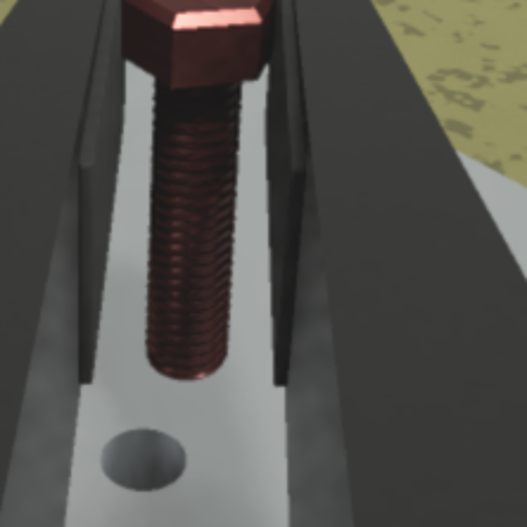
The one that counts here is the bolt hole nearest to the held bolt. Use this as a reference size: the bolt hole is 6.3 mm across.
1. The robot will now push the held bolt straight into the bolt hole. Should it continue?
No. Swing the held bolt's top 2° right and 4° farther from the camera, pivoting on its leading end. Move the held bolt 2 mm left. Then push it straight in.
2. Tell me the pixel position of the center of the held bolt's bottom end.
[186, 353]
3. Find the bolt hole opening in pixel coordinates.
[143, 459]
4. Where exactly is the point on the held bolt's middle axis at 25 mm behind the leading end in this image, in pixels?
[199, 47]
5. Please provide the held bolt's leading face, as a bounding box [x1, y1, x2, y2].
[145, 325, 227, 382]
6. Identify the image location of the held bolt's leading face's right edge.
[227, 354]
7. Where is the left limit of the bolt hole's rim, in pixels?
[100, 456]
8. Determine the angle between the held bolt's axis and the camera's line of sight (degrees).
48°
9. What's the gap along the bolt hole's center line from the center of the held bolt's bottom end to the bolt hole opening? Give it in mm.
9 mm
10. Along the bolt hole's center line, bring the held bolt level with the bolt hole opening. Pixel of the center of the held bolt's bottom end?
[176, 457]
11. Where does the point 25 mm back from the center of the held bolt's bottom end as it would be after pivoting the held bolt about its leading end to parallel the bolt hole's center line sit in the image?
[217, 36]
